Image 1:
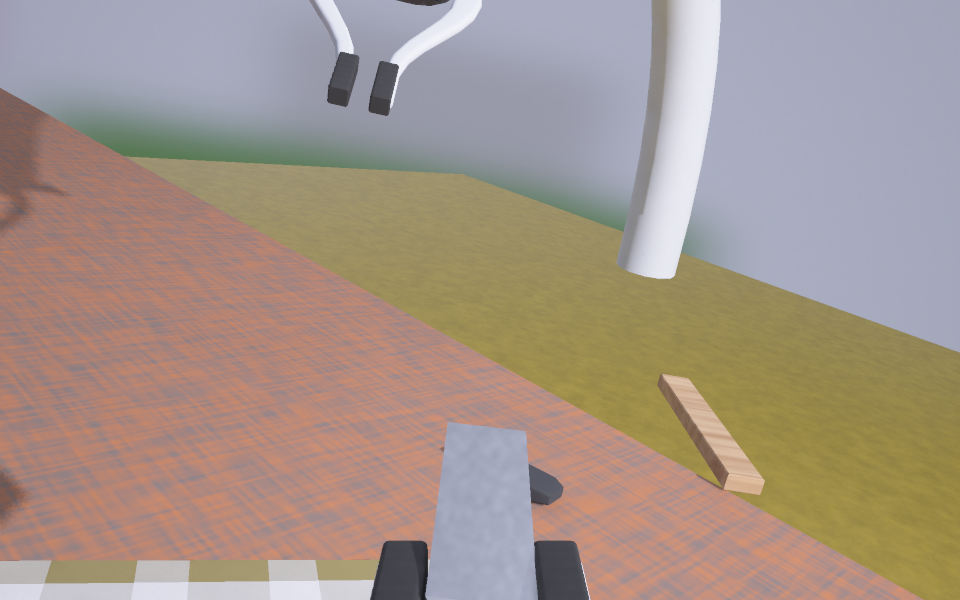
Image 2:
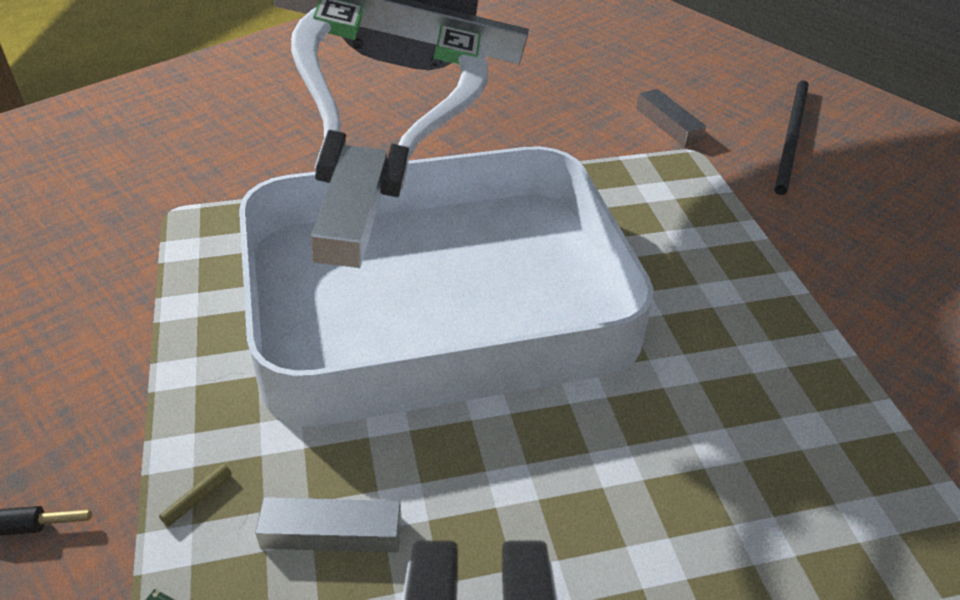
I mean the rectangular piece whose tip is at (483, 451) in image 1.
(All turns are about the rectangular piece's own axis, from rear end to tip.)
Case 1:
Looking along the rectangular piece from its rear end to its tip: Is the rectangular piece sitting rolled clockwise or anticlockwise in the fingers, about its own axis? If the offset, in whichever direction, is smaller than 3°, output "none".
clockwise
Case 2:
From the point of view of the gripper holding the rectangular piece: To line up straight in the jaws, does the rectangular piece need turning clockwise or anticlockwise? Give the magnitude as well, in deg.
7° anticlockwise
